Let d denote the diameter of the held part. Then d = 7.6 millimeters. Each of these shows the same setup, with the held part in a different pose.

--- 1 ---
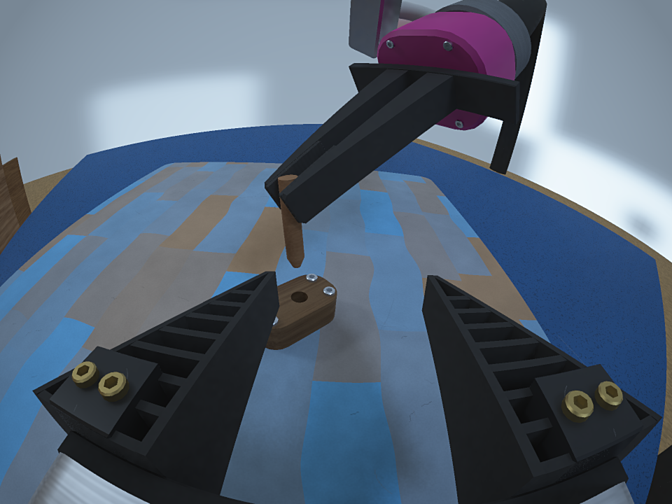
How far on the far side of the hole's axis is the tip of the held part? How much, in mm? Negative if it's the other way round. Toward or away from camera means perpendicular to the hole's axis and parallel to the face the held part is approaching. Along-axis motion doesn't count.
1.9
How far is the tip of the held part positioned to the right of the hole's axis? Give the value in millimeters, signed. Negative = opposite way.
-1.2
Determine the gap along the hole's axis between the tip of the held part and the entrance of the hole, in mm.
16.0

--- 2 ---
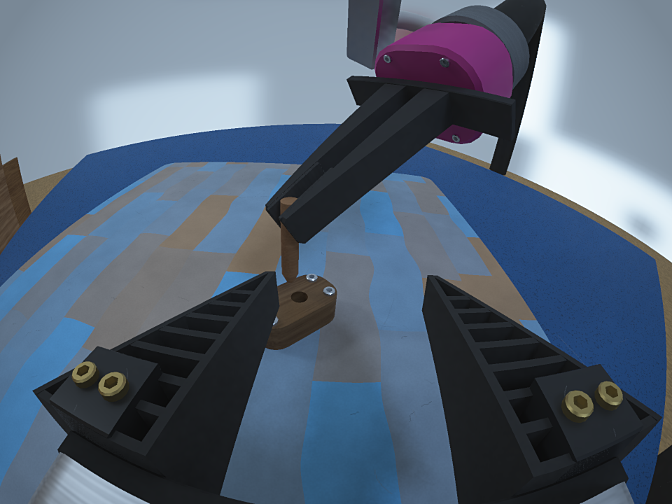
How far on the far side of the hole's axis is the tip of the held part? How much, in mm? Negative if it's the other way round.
4.2
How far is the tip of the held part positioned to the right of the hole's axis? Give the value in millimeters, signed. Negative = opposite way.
-4.1
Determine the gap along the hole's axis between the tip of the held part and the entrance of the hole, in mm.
6.4

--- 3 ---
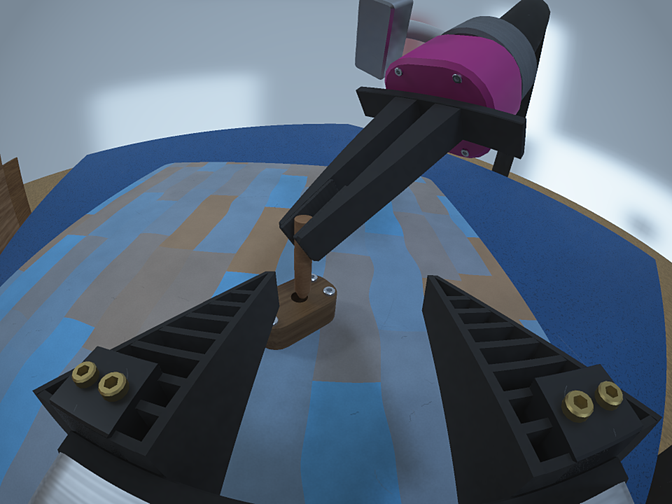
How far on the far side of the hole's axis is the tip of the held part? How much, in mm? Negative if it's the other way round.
0.4
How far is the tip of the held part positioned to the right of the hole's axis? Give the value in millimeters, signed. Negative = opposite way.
1.5
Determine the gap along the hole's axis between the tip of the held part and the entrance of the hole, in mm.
0.1

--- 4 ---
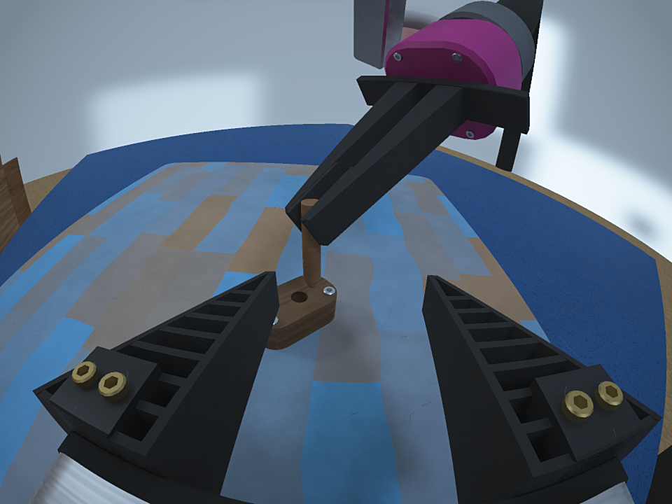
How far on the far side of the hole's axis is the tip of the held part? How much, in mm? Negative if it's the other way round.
-0.8
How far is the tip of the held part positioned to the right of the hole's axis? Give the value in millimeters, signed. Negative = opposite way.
5.7
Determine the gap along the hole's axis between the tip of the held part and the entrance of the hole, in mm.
7.5
